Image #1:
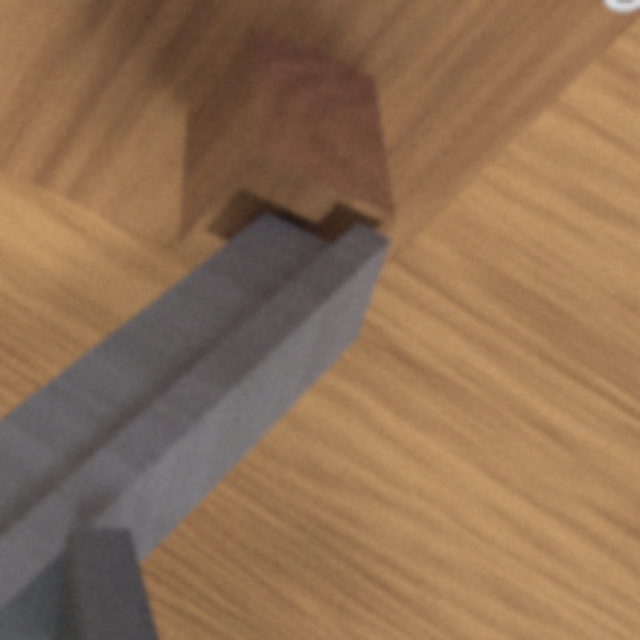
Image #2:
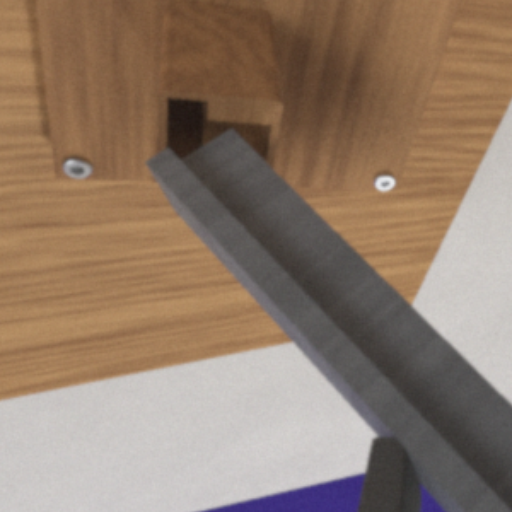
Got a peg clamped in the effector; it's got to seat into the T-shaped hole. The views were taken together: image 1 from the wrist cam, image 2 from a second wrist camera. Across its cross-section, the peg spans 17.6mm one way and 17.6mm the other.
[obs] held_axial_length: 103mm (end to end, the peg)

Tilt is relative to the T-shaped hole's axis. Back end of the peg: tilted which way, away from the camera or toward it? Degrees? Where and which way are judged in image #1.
Toward the camera, 18°

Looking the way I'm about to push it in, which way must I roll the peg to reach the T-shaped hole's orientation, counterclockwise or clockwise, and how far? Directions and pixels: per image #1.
Clockwise, 21°.

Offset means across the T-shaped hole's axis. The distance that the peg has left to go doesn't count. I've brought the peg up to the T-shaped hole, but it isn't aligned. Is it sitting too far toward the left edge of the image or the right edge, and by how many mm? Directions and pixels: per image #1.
The right edge, 4.3 mm

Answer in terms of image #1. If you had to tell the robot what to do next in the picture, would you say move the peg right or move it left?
I'd say move it left.

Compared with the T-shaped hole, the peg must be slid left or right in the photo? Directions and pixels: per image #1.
Left

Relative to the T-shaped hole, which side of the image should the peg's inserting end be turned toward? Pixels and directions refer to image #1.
Left

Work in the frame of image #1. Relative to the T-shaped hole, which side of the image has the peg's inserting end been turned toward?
Right

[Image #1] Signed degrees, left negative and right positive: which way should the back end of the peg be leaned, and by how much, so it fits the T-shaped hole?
+27°
